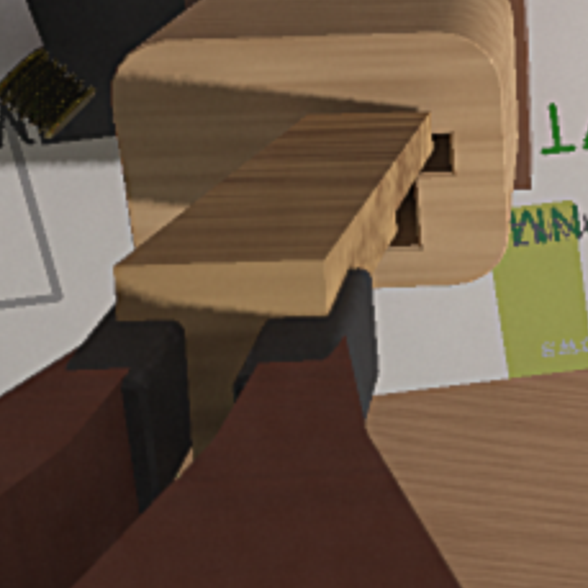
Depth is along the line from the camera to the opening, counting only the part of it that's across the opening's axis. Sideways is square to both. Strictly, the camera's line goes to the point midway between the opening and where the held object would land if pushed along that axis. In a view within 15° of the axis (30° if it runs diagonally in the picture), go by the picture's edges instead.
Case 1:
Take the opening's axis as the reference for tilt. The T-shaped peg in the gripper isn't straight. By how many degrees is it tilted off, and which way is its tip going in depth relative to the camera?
8°, tip away from the camera
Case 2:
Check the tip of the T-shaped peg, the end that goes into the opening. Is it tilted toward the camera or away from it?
Away from it
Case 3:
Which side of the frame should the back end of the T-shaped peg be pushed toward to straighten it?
Right
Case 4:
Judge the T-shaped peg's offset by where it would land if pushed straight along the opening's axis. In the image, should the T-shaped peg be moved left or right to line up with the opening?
Right
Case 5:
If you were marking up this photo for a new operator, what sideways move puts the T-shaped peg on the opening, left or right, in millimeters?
Right, 4.2 mm
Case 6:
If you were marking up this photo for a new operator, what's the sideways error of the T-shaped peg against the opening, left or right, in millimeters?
Left, 4.2 mm
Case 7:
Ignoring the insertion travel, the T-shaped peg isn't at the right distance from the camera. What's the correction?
Move it farther from the camera.
